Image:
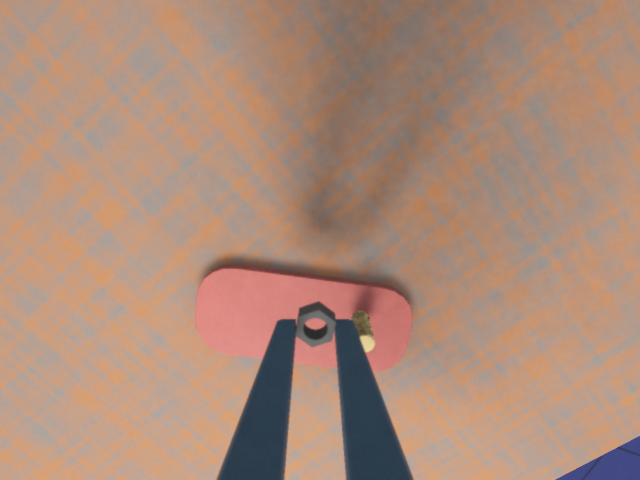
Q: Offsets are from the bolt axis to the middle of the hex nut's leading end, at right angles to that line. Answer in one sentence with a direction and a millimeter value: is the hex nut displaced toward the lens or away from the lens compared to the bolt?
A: It is displaced 12.1 mm toward the lens.
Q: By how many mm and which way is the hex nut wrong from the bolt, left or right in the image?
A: 13.0 mm left
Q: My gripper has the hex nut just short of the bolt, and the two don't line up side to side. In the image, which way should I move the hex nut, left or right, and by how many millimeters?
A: Right, 13.0 mm
